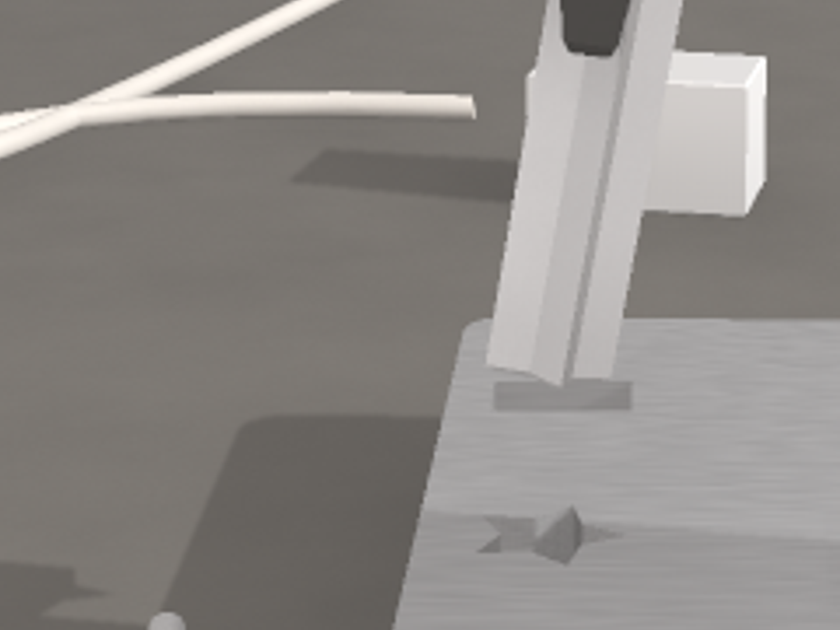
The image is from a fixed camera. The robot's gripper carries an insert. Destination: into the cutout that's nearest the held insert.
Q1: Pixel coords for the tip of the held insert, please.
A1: (542, 370)
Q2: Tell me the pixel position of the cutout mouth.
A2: (545, 534)
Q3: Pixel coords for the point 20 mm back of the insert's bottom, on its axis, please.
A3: (571, 207)
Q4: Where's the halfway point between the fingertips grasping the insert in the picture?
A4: (593, 35)
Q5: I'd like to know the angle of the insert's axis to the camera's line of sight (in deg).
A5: 74°
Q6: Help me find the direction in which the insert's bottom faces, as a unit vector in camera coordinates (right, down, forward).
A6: [-0.22, 0.89, 0.40]
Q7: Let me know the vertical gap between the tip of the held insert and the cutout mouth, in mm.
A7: 16.1 mm
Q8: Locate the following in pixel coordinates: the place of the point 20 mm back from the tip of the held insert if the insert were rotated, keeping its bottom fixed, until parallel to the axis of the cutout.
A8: (538, 205)
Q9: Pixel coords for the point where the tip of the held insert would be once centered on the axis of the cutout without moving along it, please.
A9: (542, 405)
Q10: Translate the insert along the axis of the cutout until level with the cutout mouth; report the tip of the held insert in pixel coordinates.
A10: (545, 495)
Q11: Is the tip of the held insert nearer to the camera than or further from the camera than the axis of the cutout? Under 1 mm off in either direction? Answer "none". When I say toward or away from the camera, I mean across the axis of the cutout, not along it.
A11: Further
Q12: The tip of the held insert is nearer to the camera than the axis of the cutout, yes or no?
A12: No
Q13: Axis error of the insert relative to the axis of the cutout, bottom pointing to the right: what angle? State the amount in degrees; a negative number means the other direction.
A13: -11
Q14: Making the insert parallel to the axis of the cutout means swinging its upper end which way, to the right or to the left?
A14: Left
